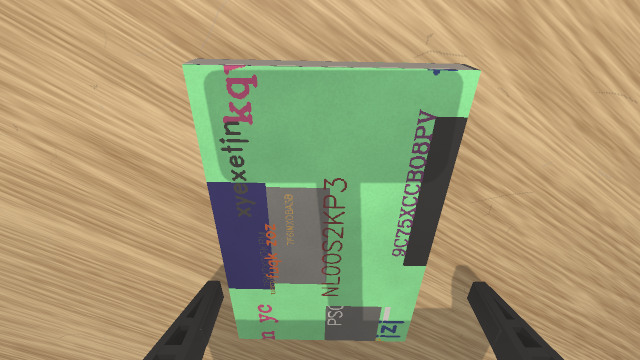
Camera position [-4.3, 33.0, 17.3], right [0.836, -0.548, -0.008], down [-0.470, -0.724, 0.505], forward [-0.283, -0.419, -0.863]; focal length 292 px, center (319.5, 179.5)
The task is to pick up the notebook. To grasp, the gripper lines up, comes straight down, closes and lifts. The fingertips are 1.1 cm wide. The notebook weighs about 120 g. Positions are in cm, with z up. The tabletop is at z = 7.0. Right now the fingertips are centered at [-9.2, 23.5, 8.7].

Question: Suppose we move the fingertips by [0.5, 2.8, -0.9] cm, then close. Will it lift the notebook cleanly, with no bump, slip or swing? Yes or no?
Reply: Yes
